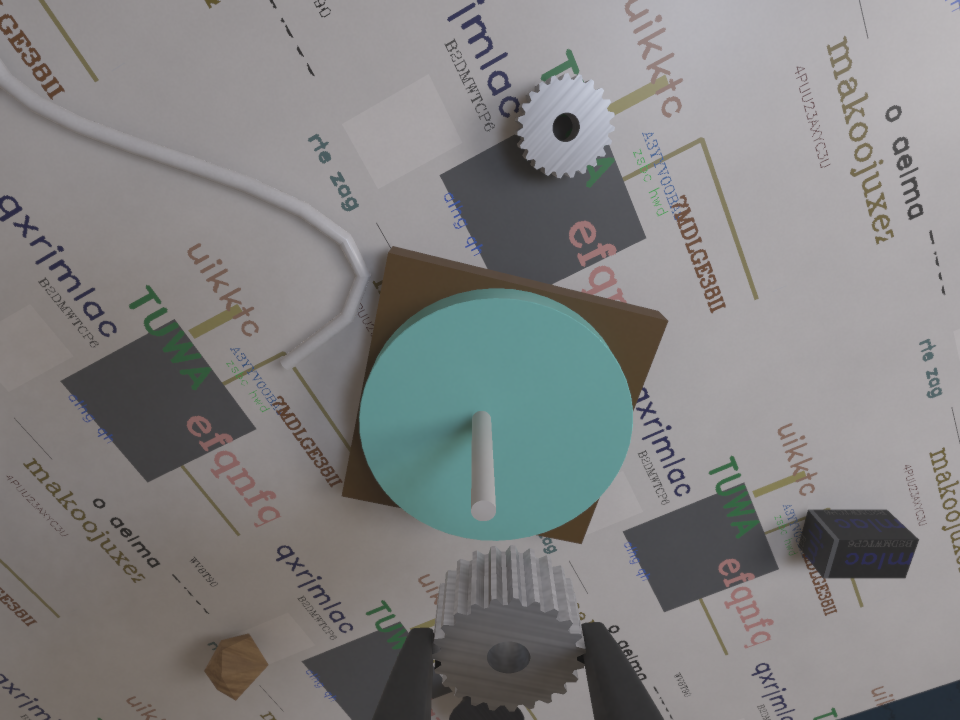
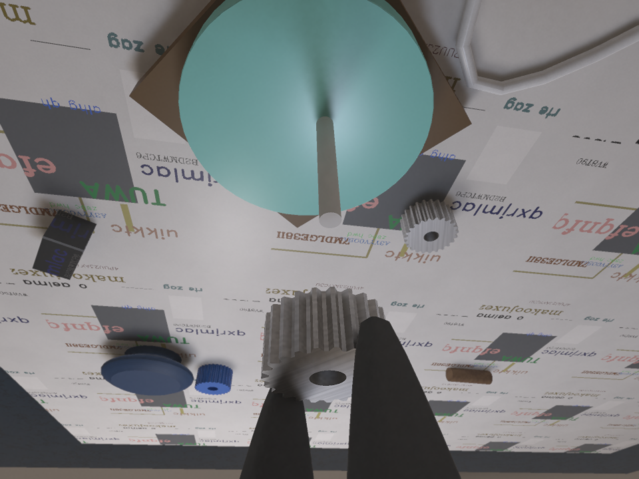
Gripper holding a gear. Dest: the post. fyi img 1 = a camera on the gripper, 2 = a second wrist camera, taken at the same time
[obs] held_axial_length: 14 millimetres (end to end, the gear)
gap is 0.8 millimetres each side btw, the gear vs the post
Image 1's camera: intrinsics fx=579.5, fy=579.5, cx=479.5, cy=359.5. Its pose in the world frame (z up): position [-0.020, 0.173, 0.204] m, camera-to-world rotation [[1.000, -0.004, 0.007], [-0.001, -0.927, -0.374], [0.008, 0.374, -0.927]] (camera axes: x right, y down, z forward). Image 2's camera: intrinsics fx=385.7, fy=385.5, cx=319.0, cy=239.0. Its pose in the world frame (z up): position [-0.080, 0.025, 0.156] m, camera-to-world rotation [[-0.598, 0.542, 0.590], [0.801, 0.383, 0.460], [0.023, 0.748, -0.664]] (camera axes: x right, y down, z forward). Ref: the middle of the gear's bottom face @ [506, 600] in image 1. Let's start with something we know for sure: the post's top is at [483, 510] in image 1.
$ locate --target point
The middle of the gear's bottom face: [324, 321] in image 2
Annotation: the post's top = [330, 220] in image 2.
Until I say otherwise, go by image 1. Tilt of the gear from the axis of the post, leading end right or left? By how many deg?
right, 1.2°
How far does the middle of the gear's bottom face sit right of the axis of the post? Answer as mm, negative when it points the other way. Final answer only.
+4.5
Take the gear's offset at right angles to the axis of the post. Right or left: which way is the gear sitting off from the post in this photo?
right
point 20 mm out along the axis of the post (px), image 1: [484, 563]
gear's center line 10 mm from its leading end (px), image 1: [507, 638]
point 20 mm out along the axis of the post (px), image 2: [333, 275]
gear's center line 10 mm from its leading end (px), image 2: [326, 359]
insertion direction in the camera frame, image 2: [-0.02, -0.75, 0.66]
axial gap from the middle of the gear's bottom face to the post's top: 31.5 mm
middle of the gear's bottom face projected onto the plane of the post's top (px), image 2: [321, 229]
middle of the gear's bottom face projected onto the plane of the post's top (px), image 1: [500, 510]
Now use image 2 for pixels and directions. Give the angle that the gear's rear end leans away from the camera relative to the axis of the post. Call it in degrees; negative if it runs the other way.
-0.9
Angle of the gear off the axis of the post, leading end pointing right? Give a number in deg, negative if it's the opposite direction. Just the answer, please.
-0.7
